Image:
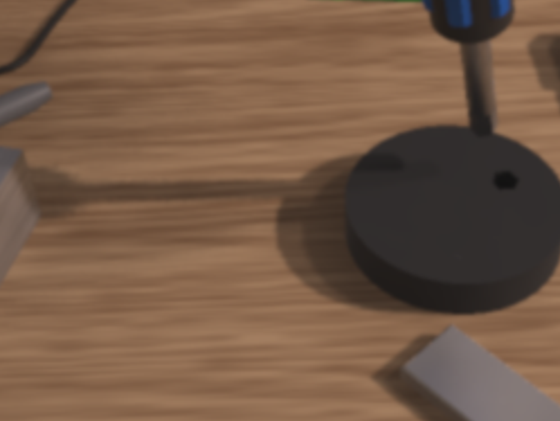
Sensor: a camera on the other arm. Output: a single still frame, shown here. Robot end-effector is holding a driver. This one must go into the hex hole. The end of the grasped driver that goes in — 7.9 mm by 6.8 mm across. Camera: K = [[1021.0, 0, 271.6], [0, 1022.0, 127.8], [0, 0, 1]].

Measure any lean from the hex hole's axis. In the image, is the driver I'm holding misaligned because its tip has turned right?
Yes

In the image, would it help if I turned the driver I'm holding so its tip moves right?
No

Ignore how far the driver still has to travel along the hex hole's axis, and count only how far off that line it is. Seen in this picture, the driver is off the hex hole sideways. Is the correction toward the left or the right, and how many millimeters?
Toward the right, 7.6 mm

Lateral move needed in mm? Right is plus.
7.6 mm

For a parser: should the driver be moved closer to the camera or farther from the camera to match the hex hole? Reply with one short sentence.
It should be moved closer to the camera.

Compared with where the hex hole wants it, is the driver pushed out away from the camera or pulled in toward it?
Pushed out

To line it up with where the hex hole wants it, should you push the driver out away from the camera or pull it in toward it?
Pull in

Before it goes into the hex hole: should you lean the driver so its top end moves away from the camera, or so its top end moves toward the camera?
away
